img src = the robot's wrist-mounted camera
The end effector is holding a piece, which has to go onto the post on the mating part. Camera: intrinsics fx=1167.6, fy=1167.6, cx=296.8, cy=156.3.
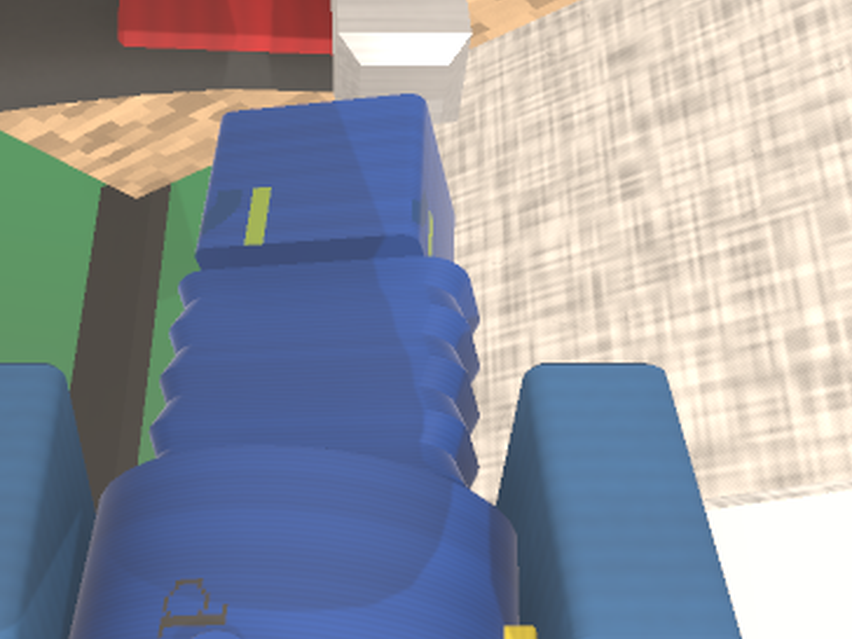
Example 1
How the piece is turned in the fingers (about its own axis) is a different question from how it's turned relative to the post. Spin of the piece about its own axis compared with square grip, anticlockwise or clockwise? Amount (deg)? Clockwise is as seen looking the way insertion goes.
15° anticlockwise
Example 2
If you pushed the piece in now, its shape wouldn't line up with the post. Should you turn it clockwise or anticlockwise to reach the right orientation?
Turn it clockwise.
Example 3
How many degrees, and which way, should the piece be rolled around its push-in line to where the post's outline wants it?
15° clockwise.
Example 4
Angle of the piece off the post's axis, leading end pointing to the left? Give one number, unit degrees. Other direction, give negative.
-6
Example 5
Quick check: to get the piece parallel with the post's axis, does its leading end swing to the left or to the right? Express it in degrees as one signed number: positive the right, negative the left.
-6
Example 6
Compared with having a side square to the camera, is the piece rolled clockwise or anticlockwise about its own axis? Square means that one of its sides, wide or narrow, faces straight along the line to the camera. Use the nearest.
anticlockwise
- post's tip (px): (401, 95)
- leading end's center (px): (342, 166)
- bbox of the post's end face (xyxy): [357, 65, 448, 123]
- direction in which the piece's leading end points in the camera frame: [0.10, -0.76, 0.64]
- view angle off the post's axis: 47°
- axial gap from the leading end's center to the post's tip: 6.4 mm
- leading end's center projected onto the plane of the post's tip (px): (340, 95)
